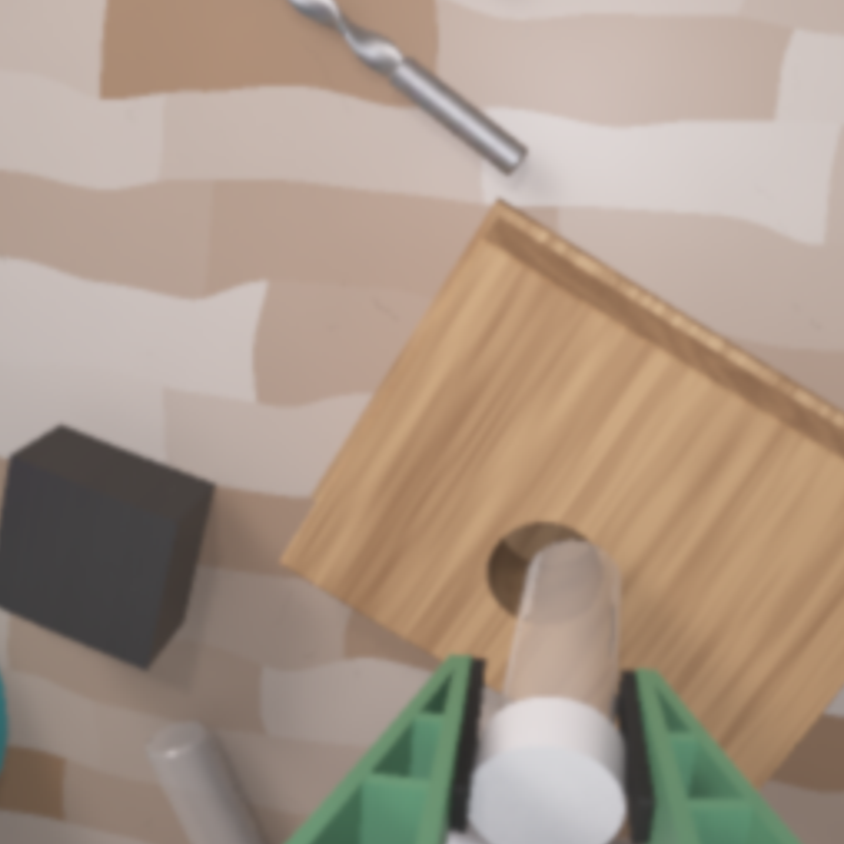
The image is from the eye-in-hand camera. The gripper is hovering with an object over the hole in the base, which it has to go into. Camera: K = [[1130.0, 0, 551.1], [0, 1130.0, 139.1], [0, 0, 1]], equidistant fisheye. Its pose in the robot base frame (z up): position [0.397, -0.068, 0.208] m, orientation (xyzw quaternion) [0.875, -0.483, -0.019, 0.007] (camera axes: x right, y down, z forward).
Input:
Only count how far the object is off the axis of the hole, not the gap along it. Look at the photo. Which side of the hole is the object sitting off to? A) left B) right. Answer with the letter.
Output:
B

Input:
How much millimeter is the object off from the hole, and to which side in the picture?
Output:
5.1 mm to the right

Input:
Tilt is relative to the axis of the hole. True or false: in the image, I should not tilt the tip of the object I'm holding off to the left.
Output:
False

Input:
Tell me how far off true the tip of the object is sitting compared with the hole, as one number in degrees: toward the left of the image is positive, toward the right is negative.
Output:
-3°

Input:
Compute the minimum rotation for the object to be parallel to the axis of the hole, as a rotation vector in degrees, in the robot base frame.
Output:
[1, 4, 0]

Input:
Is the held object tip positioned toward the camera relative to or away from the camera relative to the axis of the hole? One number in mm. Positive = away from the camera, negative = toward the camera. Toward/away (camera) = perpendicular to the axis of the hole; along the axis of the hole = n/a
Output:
-0.3

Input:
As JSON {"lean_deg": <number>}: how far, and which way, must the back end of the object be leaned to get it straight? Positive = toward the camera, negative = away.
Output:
{"lean_deg": 4}

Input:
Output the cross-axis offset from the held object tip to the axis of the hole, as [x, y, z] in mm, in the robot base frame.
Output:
[-2.8, 4.2, 0.0]
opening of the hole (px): (544, 574)
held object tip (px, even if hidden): (574, 579)
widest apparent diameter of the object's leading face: 84 px
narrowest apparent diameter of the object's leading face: 73 px
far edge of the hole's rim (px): (542, 625)
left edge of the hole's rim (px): (486, 571)
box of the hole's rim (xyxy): [486, 521, 602, 625]
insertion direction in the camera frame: [0.03, -0.03, 1.00]
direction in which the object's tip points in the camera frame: [0.08, -0.09, 0.99]
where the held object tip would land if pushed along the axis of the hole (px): (574, 574)
